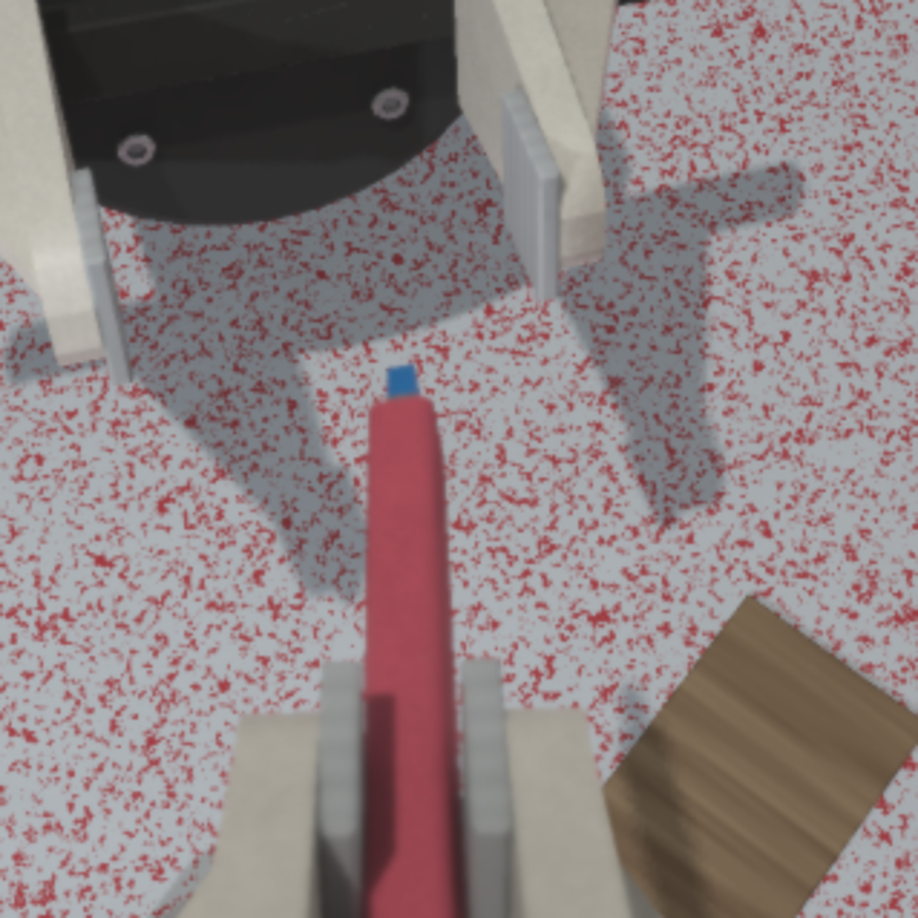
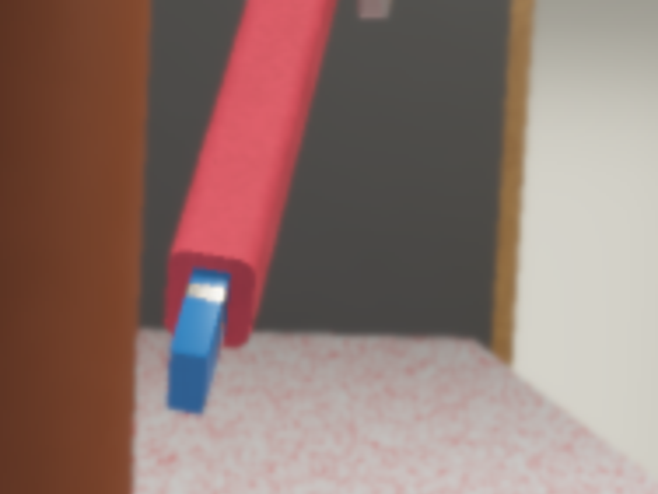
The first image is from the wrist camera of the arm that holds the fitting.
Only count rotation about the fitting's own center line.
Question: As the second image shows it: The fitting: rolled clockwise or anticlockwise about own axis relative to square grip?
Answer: clockwise
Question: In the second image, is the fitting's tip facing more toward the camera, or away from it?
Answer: toward
